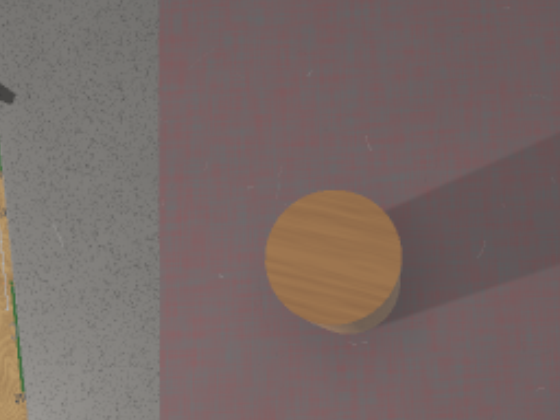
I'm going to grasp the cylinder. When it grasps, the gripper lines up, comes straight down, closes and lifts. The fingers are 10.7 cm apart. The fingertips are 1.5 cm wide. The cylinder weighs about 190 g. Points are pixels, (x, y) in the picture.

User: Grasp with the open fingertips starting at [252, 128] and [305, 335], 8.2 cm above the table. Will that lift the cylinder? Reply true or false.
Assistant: false
